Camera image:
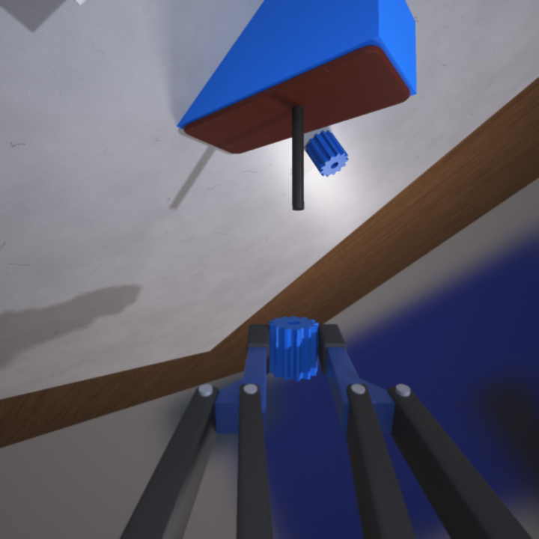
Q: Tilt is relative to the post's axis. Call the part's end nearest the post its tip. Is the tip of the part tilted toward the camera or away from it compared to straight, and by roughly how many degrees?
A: Toward the camera, 10°
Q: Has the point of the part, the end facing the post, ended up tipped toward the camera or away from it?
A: Toward the camera
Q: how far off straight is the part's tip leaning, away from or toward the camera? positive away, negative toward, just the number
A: -10°
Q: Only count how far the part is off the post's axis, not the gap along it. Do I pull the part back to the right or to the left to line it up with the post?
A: right
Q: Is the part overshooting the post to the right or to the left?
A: left
